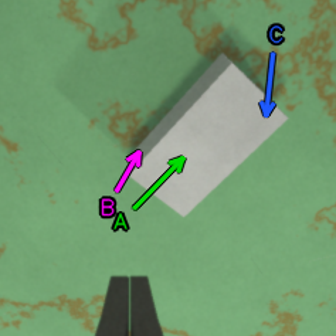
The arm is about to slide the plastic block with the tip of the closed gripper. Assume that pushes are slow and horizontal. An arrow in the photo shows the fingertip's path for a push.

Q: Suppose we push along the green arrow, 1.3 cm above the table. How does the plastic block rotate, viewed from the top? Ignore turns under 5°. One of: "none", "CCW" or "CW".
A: none
